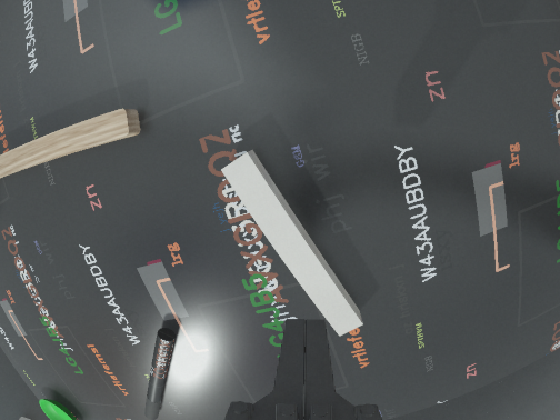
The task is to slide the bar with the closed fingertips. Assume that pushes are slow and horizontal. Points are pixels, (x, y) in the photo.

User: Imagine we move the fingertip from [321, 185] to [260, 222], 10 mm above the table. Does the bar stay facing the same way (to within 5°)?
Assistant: No.
